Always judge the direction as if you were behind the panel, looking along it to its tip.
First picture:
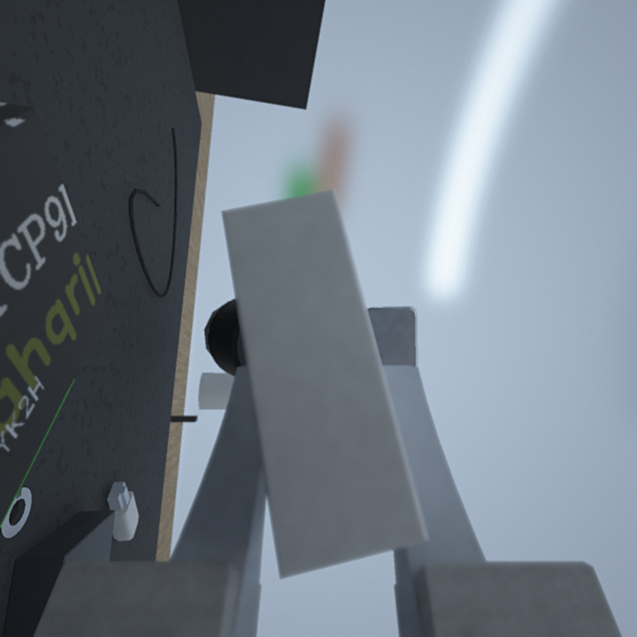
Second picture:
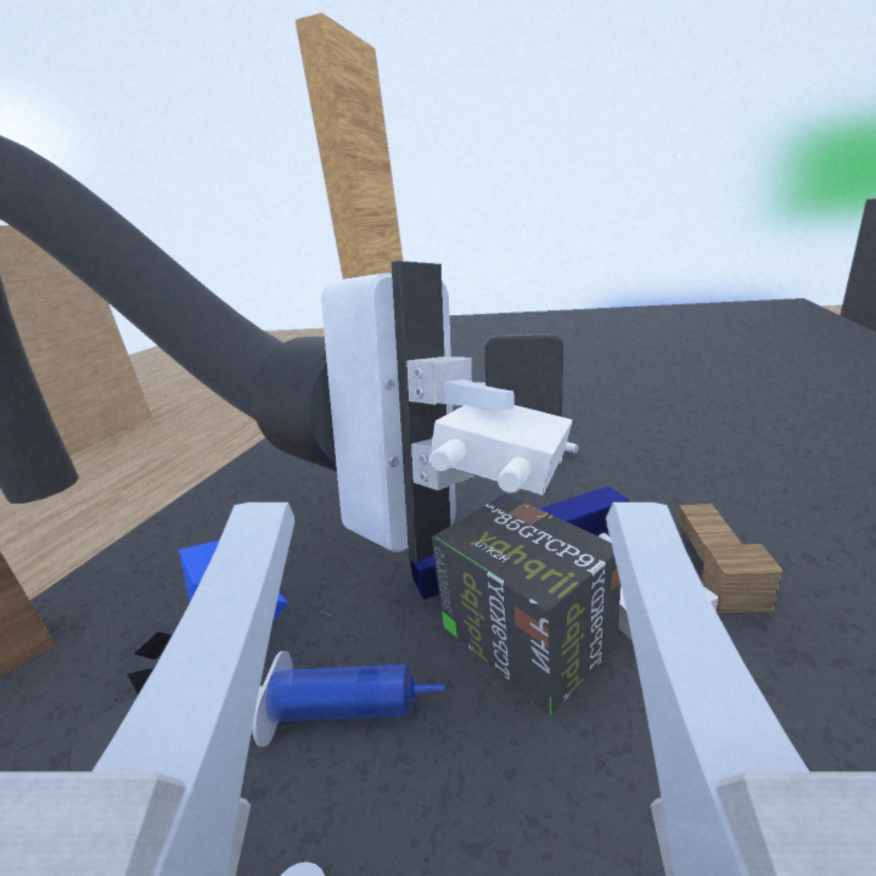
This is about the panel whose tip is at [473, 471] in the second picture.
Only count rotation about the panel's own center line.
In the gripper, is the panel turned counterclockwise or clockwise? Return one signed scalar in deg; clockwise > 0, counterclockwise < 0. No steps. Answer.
-12.6
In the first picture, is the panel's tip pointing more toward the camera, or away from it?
Away
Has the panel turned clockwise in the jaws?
No
